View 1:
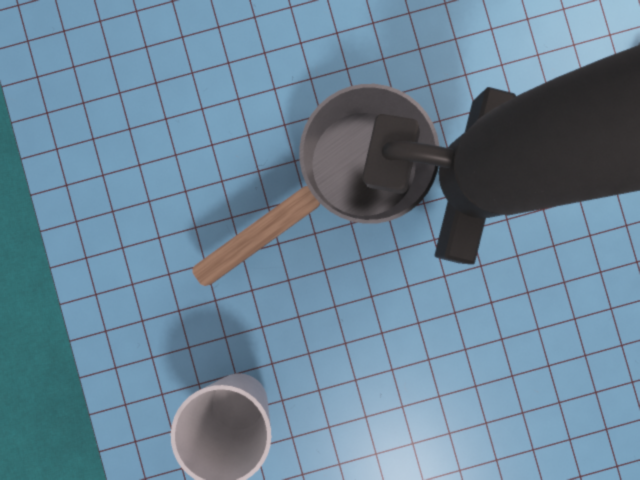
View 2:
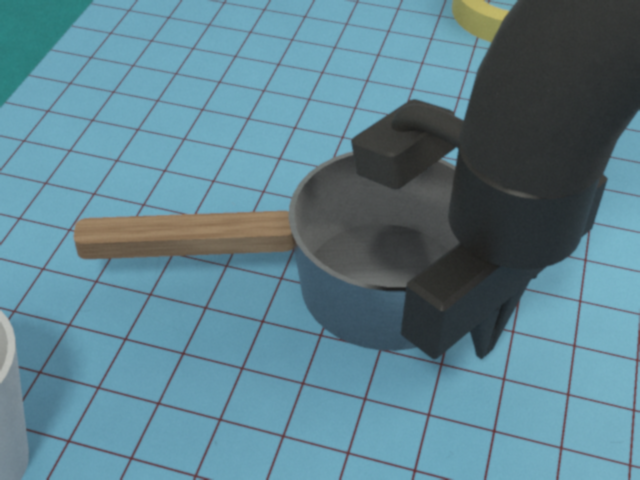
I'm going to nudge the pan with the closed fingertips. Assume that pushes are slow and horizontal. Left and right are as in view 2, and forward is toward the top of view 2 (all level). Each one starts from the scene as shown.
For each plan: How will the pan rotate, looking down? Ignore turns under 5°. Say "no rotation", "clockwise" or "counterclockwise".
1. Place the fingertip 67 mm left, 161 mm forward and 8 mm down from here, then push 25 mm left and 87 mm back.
counterclockwise
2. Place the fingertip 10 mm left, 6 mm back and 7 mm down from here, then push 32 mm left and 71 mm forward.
counterclockwise
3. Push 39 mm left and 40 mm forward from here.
no rotation
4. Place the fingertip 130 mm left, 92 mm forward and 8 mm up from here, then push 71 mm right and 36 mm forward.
clockwise
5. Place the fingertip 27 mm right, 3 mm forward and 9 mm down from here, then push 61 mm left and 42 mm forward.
no rotation
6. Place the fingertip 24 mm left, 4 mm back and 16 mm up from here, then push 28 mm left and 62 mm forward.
counterclockwise
